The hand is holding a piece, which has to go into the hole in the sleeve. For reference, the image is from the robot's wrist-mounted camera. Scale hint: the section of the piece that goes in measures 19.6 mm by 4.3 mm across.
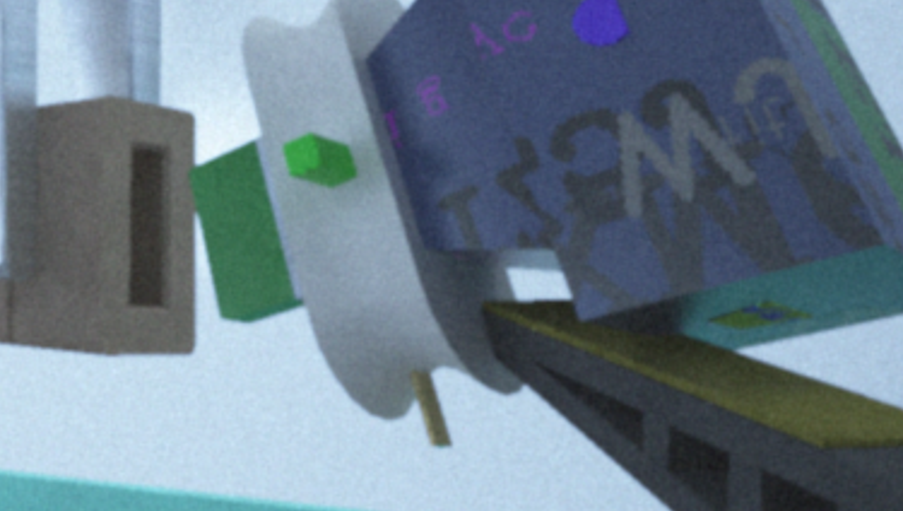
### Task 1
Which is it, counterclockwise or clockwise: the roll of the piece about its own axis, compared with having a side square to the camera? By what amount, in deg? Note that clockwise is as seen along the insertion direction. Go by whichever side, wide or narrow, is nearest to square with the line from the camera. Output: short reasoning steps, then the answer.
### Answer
Across its tip, its midline runs from (198, 176) to (230, 320)
Square to the camera, that would run from (183, 175) to (245, 318)
So it's rolled about 20° clockwise
=> clockwise, 20°
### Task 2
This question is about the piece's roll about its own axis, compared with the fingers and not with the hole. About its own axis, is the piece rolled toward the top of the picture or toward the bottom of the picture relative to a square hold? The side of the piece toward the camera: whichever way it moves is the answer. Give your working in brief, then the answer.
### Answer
Across its tip, its midline runs from (198, 176) to (230, 320)
Square in the fingers, that would run from (186, 175) to (242, 319)
So it's rolled about 16° toward the top of the picture
=> up
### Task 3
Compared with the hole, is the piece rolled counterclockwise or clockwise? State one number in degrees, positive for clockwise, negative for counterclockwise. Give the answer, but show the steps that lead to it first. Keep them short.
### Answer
Across its tip, its midline runs from (198, 176) to (230, 320)
Matched to the hole, that would run from (194, 175) to (234, 320)
So it's rolled about 5° clockwise
=> 5
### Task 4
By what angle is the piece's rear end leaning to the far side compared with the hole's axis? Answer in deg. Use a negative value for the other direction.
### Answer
3
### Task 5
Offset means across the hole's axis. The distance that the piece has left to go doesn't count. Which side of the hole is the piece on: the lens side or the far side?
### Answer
the lens side
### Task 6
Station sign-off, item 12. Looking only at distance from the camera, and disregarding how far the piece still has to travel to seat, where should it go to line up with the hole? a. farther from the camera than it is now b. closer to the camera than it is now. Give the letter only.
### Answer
a
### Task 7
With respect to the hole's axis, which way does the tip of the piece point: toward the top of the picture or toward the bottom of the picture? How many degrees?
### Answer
down, 18°
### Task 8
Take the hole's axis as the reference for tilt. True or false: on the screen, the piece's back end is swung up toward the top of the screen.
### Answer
True
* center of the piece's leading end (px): (214, 246)
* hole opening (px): (150, 227)
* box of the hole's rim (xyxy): [132, 146, 167, 307]
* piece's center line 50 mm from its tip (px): (659, 74)
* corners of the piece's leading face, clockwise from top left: (188, 173), (208, 178), (241, 321), (220, 318)
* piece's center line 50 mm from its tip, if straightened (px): (699, 247)
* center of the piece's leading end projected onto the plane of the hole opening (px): (105, 245)
